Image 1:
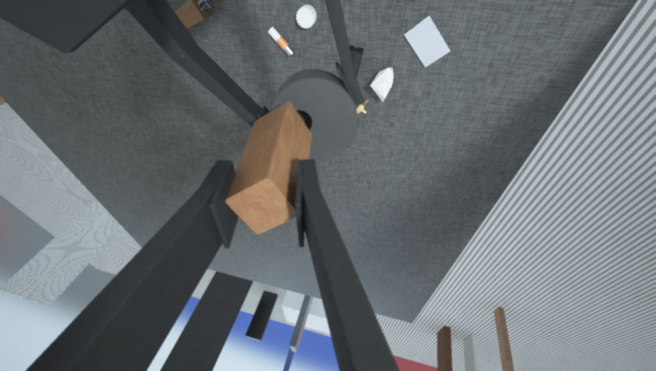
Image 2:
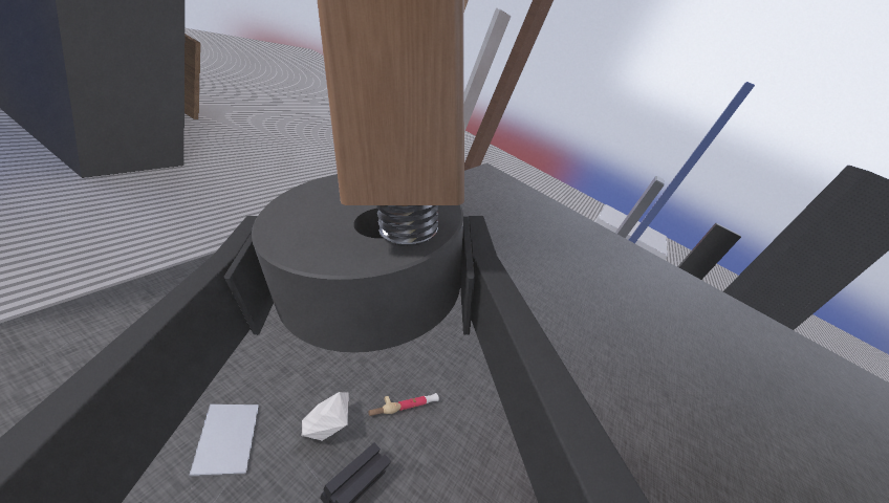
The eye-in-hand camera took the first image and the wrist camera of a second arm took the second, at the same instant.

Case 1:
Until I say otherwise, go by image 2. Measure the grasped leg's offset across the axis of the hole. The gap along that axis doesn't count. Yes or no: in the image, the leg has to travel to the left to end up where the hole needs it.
Yes
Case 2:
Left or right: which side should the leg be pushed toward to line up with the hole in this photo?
left
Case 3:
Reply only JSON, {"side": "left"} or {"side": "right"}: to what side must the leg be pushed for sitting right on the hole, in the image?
{"side": "left"}
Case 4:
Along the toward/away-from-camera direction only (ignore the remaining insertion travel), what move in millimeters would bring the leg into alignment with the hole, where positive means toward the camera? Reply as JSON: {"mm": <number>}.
{"mm": -6.5}
